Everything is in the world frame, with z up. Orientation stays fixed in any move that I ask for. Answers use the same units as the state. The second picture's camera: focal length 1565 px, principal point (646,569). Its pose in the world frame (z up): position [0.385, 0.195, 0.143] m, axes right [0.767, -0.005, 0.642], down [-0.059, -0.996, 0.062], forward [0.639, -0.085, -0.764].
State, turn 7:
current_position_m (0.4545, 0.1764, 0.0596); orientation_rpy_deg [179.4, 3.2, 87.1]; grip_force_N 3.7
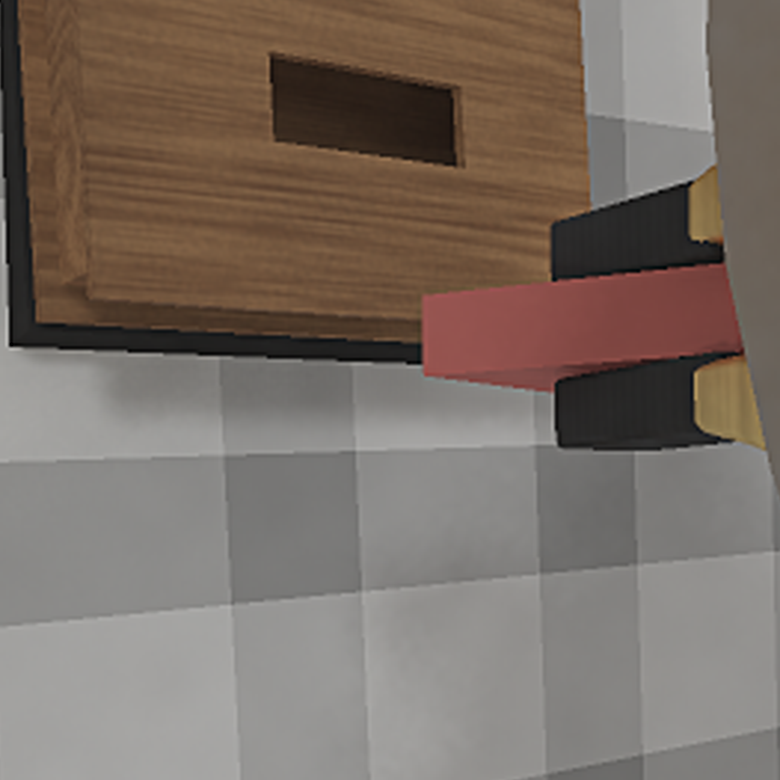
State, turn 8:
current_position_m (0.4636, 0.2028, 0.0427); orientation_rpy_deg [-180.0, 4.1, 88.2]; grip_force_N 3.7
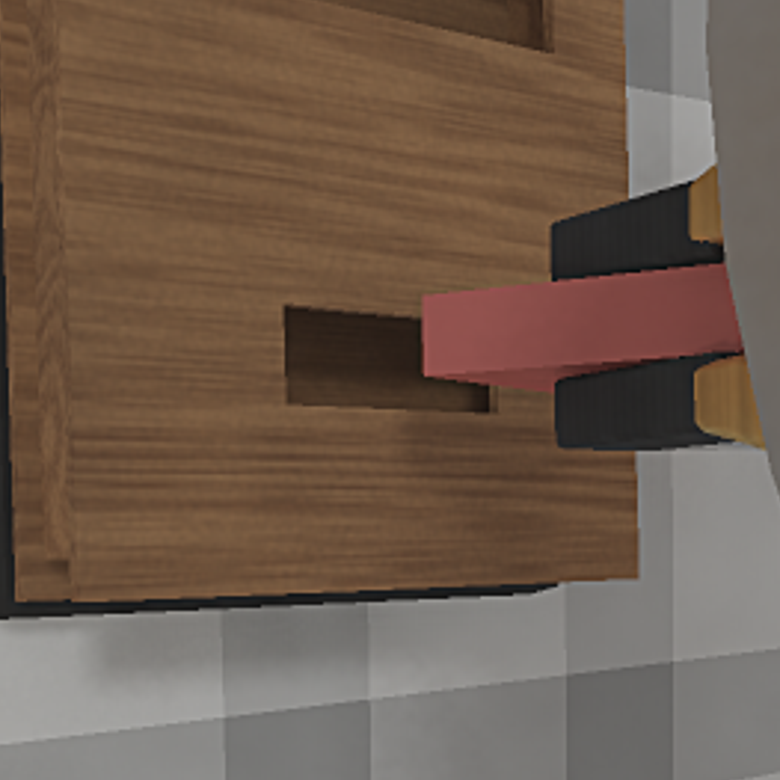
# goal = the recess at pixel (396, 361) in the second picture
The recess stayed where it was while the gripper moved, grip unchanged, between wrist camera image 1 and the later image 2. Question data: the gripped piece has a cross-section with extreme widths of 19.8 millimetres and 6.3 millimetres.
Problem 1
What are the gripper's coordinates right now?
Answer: (0.4636, 0.2028, 0.0427)
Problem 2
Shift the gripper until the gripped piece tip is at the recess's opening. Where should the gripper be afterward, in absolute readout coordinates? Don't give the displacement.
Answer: (0.4621, 0.2021, 0.0296)
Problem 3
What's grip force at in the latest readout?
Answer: 3.7 N
